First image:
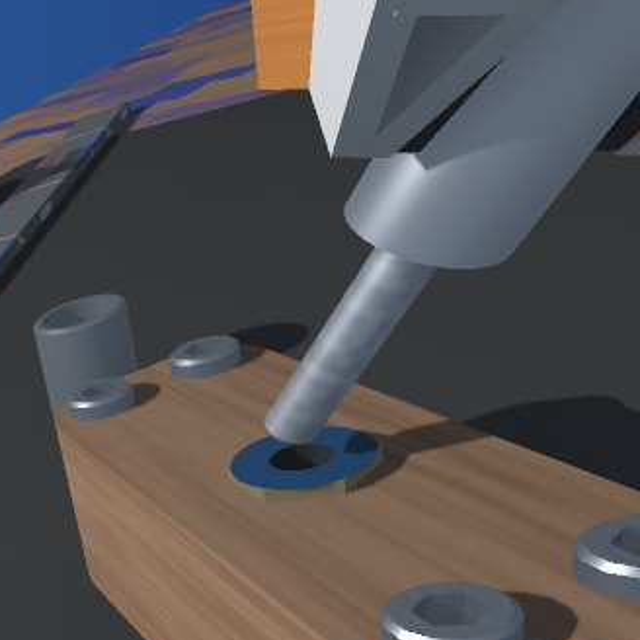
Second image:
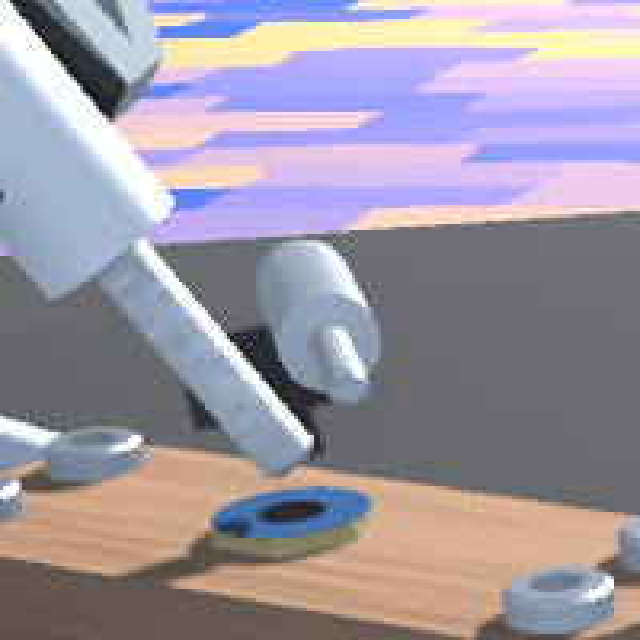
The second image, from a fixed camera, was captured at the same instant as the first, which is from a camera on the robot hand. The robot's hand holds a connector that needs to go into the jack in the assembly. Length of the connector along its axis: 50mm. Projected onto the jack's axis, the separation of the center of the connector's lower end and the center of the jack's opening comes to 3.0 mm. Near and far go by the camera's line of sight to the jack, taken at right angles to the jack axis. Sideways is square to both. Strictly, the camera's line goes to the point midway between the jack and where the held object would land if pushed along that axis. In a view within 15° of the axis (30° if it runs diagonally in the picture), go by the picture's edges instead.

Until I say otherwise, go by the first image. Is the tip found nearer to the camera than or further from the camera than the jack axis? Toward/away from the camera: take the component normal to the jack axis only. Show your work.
The first image: tip at (286, 432), jack at (301, 457)
The second image: tip at (294, 464), jack at (291, 512)
Let g be the gap along the axis, d the offset away from the first image's camera, and s the offset to the right in the first image
s ≈ -0.9 mm
In the first image it looks 2.2 mm out along the axis: 0.88 g + 0.48 d = 2.2
In the second image it looks 3.1 mm out along the axis: 0.95 g - 0.29 d - 0.08 s = 3.1
Solving: g = 2.9 mm, d = -0.8 mm
=> nearer
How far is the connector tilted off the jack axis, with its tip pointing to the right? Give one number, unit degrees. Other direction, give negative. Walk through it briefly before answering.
Tip at (286, 432)
20 mm back along its center line: (447, 196)
If it were straight, that would be at (265, 186)
The difference has a component of 182.0 px to the right
At about 18.74 px/mm, that's 182.0 / 18.74 = 9.7 mm
Its top leans asin(9.7 / 20) = 29° that way, so its tip points to the left
=> -29
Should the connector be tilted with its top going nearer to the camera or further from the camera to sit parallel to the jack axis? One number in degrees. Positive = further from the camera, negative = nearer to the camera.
+13
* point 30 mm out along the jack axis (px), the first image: (271, 74)
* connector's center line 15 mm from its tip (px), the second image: (143, 286)
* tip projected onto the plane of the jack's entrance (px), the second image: (300, 506)
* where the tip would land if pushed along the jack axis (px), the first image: (289, 463)
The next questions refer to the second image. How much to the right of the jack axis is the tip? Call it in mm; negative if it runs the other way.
+0.6
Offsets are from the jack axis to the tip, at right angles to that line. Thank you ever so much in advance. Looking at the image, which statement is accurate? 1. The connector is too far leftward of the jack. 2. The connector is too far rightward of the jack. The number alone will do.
2
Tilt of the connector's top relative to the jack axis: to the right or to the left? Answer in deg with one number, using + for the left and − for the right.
+31
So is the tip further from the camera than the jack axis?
yes
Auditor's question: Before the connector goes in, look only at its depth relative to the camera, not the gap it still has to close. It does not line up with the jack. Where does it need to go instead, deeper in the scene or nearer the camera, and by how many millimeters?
Nearer the camera, 1.1 mm
